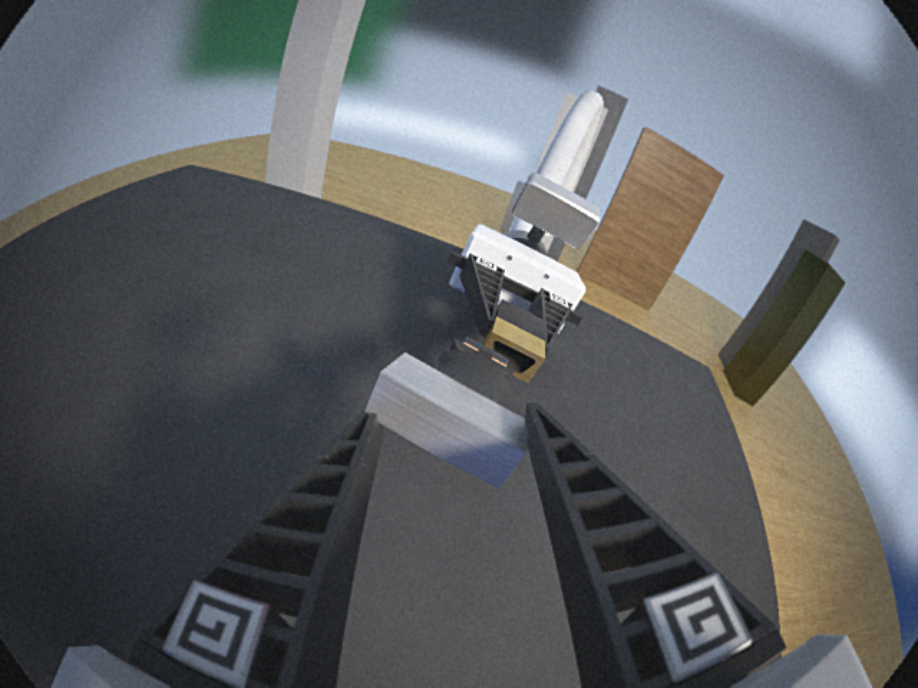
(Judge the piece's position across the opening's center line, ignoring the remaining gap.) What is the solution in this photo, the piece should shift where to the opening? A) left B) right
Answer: B

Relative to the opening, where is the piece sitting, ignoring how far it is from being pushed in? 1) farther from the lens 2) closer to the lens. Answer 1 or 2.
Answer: 2

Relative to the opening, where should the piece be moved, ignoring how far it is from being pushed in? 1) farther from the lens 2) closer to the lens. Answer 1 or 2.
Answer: 1

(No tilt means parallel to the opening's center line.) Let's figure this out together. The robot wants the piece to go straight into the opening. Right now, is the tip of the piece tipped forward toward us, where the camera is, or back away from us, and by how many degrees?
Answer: Back away from us, 12 degrees.

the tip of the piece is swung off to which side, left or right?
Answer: right

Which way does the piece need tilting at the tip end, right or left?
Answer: Left
